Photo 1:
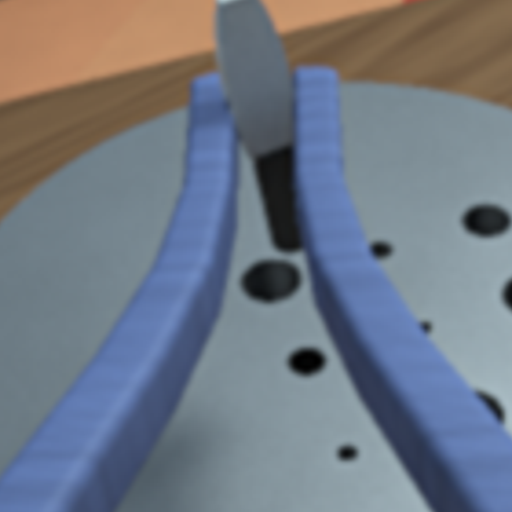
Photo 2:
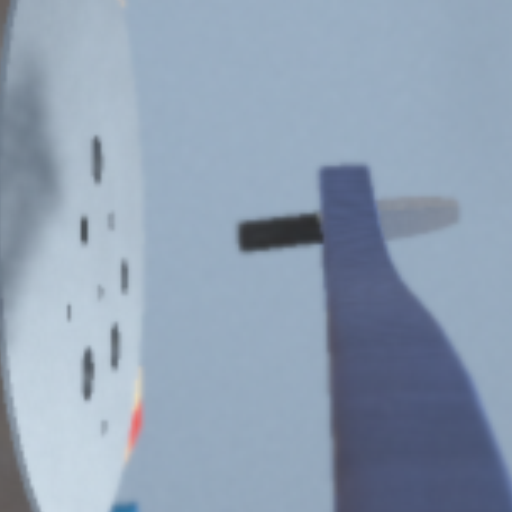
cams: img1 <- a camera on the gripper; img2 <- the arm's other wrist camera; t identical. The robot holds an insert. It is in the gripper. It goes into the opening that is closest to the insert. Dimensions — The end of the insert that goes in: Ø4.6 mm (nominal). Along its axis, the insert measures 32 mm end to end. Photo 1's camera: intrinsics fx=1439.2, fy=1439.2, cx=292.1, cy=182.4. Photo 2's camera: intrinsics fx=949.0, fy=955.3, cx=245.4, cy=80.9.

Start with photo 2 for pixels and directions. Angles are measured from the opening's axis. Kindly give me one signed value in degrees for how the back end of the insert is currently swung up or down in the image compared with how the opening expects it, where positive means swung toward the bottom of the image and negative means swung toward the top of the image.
-5°

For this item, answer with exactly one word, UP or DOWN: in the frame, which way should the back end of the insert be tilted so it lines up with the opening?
DOWN

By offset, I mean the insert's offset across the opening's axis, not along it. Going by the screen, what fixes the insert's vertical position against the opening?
Bring it higher

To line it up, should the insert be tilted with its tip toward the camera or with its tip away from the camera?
Tilt it 2° with its tip toward the camera.

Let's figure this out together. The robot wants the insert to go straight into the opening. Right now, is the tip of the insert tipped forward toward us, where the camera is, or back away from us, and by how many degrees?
Back away from us, 2 degrees.

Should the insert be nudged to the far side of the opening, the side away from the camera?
Yes
